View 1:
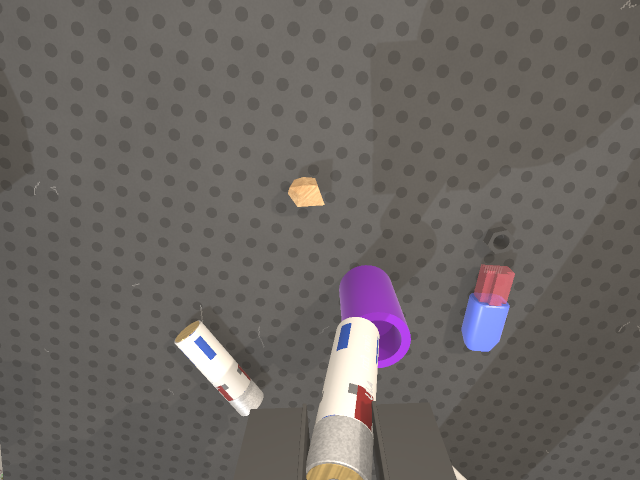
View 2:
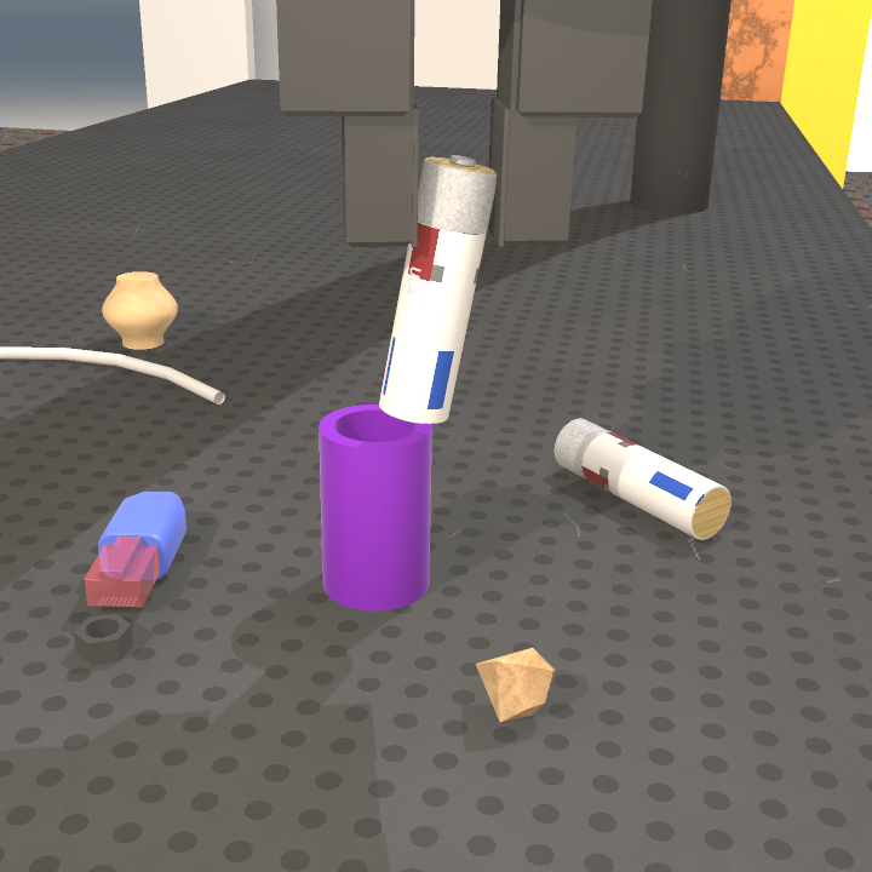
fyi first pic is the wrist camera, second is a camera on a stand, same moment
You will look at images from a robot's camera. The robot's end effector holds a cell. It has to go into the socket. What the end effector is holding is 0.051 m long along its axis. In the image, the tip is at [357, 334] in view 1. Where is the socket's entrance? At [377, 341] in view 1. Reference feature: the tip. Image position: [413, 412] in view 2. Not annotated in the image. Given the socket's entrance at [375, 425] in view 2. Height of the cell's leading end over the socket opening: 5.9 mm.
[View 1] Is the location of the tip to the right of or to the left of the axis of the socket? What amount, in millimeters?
6 mm left
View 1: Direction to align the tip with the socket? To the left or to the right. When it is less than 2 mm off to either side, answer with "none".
right
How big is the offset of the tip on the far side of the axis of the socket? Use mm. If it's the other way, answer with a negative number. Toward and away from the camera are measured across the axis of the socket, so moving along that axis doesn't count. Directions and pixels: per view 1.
-8
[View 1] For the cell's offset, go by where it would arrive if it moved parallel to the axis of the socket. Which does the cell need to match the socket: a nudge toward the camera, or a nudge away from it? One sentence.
It needs a nudge away from the camera.
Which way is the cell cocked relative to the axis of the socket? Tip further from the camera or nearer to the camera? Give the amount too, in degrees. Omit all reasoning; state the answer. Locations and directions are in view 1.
1 degree nearer
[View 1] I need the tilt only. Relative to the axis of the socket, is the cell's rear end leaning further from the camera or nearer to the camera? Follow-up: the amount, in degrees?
1 degree further
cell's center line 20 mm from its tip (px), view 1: [351, 378]
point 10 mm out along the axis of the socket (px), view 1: [381, 359]
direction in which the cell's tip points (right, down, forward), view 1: [0.18, -0.40, 0.90]
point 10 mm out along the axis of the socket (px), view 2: [375, 380]
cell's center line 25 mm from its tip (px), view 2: [436, 293]
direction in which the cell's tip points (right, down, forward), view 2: [-0.19, 0.92, 0.34]
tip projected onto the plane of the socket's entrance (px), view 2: [413, 438]
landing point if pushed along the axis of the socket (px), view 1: [356, 324]
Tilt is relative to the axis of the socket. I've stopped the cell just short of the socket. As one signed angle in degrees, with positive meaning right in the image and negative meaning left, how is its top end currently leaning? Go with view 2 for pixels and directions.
10°
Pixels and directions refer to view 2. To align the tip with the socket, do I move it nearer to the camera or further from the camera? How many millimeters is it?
7 mm further
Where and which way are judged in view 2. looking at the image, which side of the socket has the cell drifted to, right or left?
right
